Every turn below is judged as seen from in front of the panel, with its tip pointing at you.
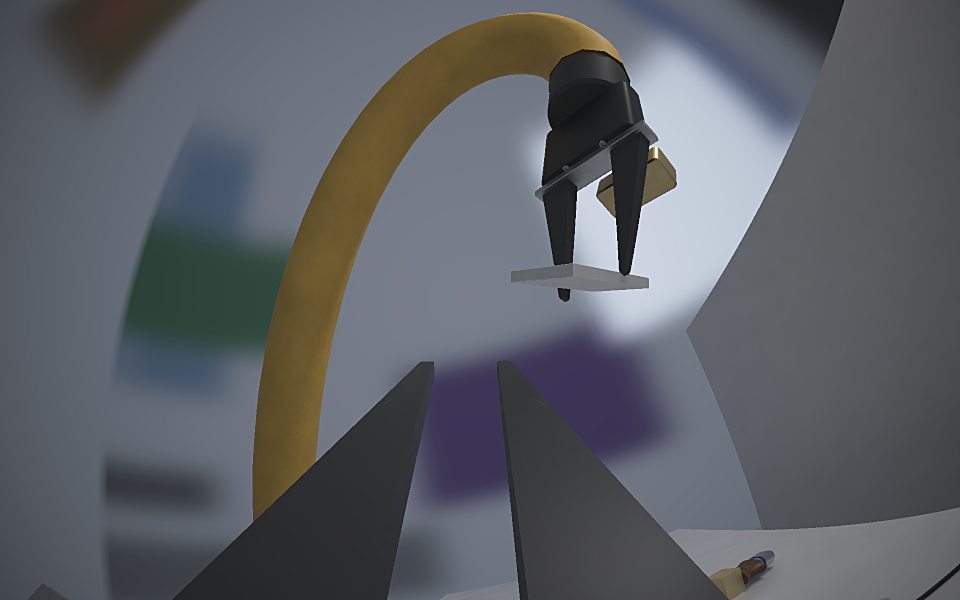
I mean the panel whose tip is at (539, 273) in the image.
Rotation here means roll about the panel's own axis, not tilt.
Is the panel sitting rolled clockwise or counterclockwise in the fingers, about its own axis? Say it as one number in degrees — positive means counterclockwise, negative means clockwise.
-17
